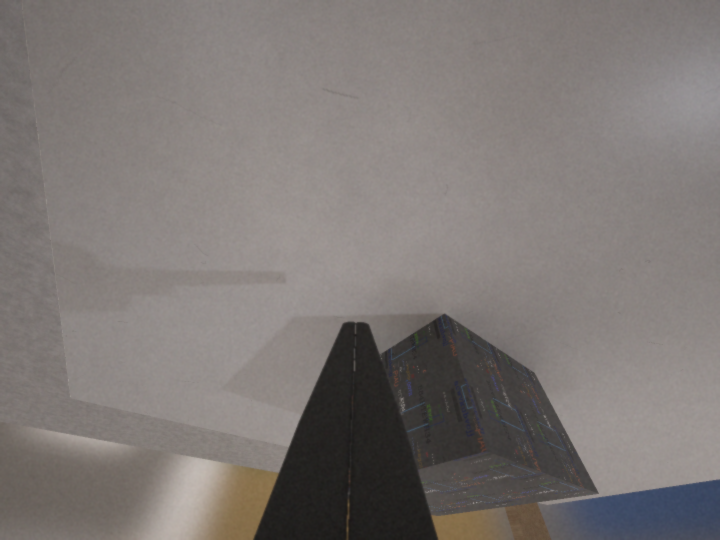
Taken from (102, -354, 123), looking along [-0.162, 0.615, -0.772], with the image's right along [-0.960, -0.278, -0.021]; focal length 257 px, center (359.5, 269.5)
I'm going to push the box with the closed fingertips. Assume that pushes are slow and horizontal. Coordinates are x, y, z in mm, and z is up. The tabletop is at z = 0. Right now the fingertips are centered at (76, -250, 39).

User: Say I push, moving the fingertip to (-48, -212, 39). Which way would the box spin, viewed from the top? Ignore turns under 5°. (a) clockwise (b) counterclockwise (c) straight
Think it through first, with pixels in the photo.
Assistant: The push goes from (355, 326) to (514, 394).
In the photo, it goes mostly right.
The center of mass is at (440, 427).
The push's line passes above the center of mass.
Pushing right, above the center of mass, turns it clockwise.
Answer: a
